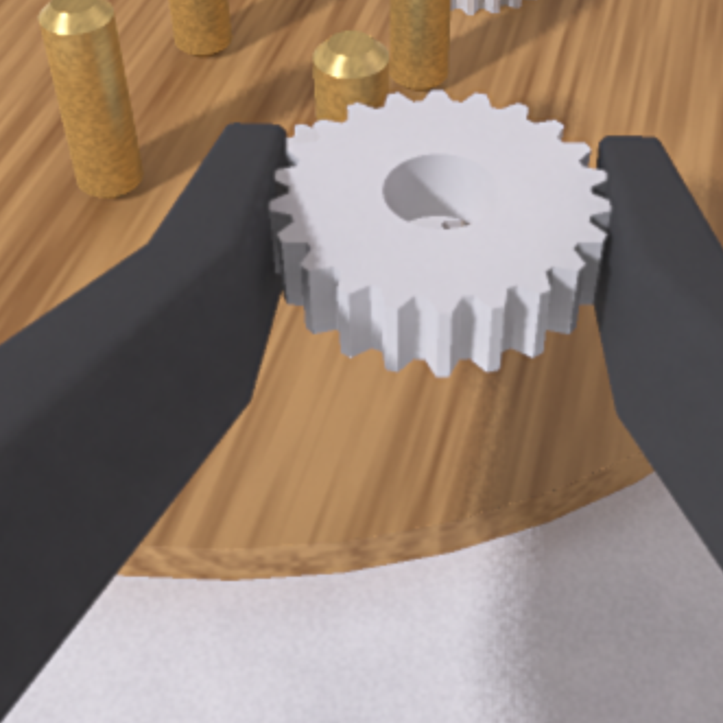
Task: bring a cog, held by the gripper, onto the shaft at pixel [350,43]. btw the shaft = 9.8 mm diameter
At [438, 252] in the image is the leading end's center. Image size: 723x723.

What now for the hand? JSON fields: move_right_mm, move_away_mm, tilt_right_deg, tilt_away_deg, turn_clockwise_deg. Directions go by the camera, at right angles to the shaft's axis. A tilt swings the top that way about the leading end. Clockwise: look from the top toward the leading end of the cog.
{"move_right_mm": -9.8, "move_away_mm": 42.1, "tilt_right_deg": 0, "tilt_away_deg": 0, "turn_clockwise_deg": 0}

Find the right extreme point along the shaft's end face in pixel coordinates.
[374, 43]

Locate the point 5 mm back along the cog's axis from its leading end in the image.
[439, 215]

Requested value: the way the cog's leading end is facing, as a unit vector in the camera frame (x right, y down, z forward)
[-0.01, 0.73, 0.69]

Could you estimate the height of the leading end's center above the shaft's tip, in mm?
2.9

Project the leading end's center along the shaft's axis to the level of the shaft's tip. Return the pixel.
[438, 273]
